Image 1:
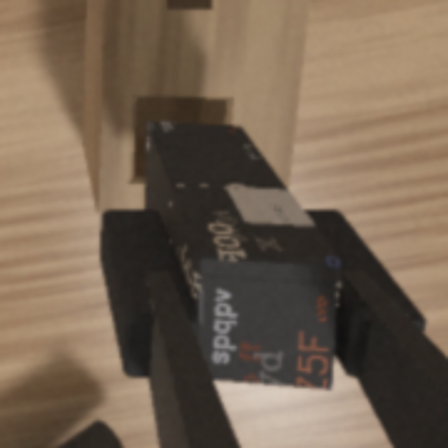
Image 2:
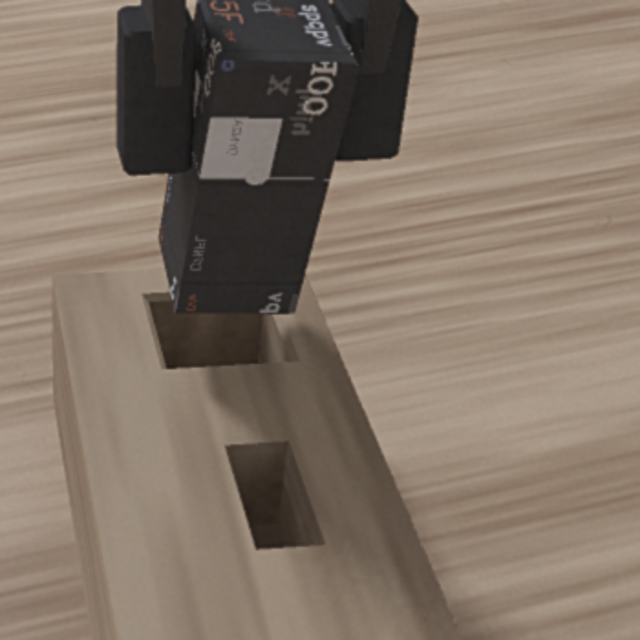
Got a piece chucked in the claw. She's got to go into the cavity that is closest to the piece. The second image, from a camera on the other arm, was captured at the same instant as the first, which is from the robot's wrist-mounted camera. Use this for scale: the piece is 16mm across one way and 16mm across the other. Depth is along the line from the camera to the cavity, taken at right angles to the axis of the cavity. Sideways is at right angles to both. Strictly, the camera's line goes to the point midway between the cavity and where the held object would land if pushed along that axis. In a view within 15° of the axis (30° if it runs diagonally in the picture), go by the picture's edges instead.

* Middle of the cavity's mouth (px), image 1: (180, 140)
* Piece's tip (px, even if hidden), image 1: (191, 165)
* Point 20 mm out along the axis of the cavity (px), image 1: (217, 214)
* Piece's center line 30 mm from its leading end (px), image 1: (248, 287)
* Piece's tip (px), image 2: (224, 278)
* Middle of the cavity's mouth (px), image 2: (218, 326)
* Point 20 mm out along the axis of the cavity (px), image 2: (229, 194)
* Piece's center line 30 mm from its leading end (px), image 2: (267, 74)
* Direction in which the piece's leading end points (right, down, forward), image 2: [-0.08, 0.65, 0.75]
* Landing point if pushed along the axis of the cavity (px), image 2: (220, 326)
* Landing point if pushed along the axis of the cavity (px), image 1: (179, 140)

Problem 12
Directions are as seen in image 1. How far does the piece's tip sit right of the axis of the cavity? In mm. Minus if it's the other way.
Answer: -0.2

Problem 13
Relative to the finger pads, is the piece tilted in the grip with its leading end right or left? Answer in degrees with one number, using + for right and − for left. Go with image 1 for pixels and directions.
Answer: 5

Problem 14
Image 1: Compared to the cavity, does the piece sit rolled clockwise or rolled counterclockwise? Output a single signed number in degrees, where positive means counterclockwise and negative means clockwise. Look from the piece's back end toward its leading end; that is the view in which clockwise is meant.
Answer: 0

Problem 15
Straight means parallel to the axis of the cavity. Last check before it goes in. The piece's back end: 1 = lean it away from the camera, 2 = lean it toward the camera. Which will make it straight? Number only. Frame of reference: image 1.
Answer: 1

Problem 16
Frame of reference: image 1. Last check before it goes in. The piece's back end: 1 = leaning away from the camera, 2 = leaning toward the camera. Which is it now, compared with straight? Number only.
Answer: 2

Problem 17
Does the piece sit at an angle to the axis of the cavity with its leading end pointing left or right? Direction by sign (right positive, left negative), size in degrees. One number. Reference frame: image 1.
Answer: 1
